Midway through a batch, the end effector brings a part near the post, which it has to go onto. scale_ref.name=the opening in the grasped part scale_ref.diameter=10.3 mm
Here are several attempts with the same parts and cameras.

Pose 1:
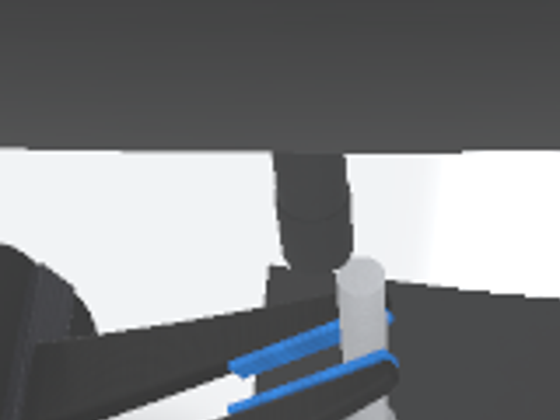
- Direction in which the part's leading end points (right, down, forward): [-0.01, 0.75, 0.66]

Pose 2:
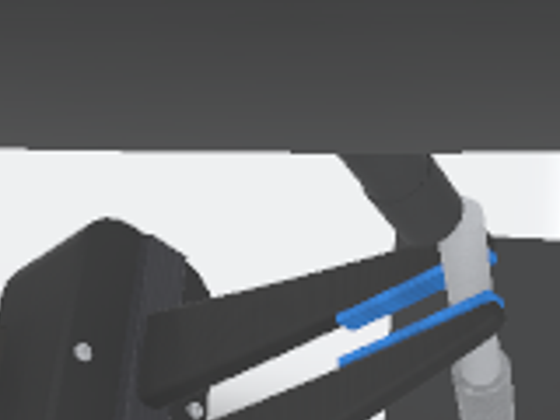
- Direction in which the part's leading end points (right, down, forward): [0.40, 0.62, 0.68]

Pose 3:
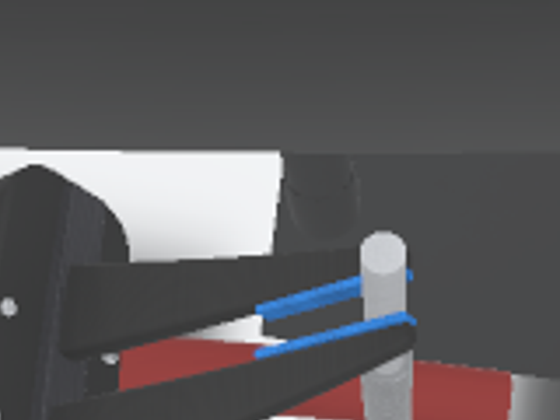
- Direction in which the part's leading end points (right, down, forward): [0.01, 0.61, 0.80]

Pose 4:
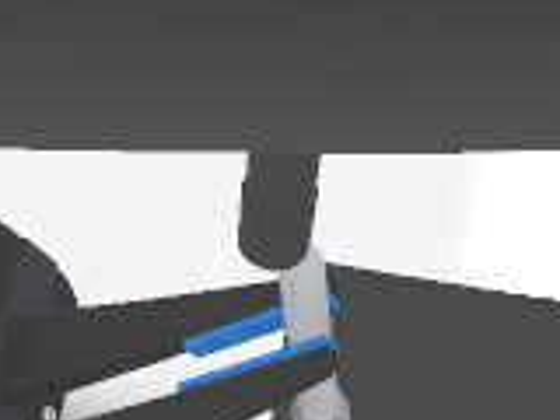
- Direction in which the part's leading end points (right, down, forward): [-0.18, 0.73, 0.66]

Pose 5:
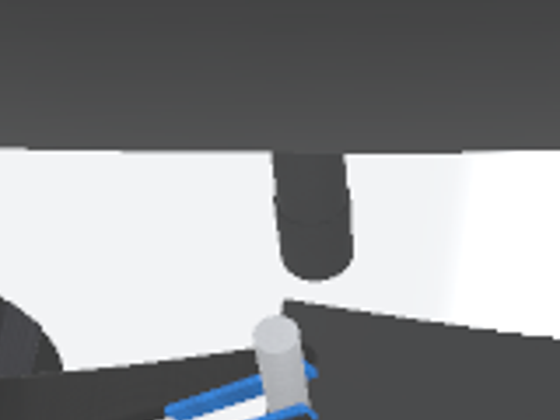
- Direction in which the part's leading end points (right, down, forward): [-0.01, 0.77, 0.64]

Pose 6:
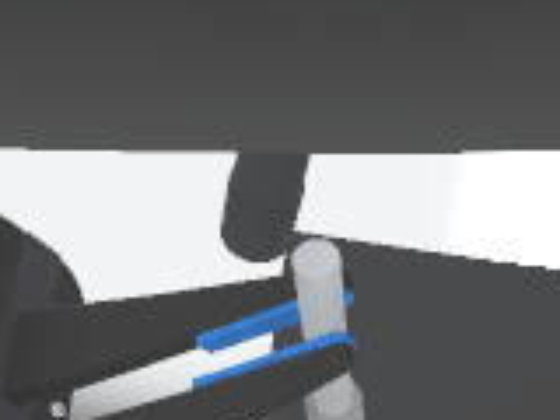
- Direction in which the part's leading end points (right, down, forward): [-0.25, 0.70, 0.68]

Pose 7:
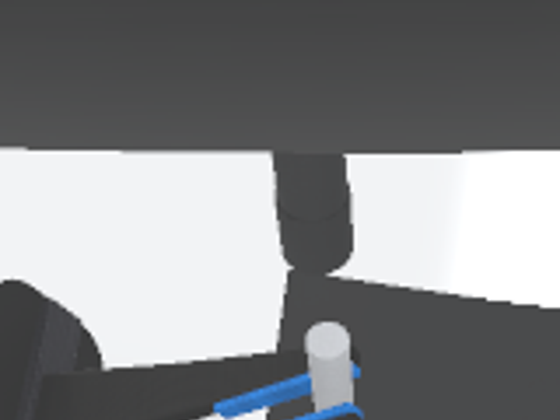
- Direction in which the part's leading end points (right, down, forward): [-0.01, 0.75, 0.66]

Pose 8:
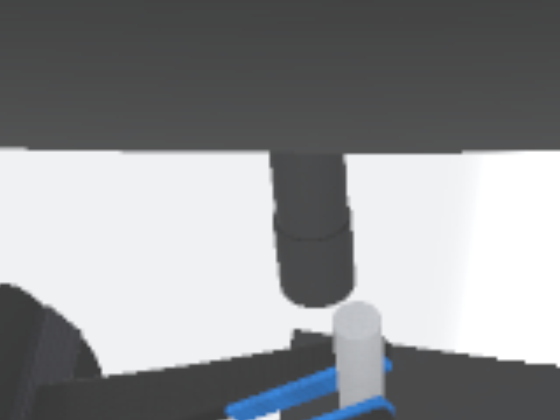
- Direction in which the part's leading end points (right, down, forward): [0.00, 0.87, 0.50]
